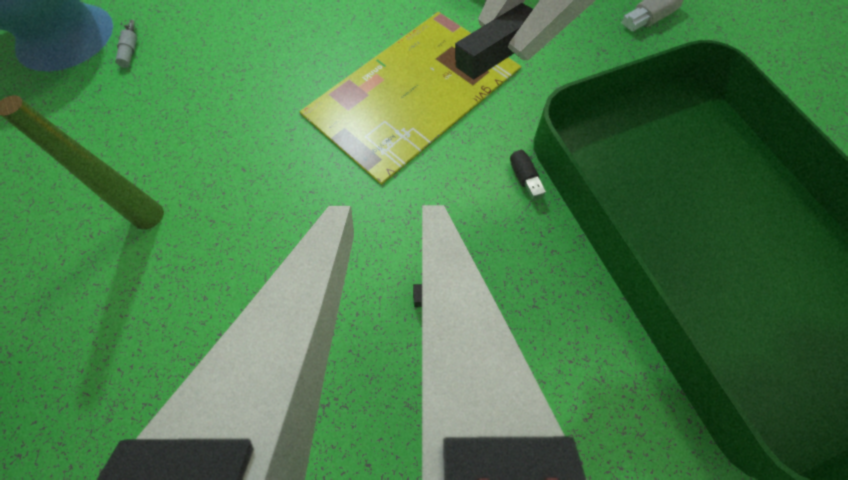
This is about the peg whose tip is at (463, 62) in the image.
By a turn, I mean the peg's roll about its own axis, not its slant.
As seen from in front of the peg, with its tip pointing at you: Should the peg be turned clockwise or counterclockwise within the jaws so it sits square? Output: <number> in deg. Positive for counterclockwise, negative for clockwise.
-7

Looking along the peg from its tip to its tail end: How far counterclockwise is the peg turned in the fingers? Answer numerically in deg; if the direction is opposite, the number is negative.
+7
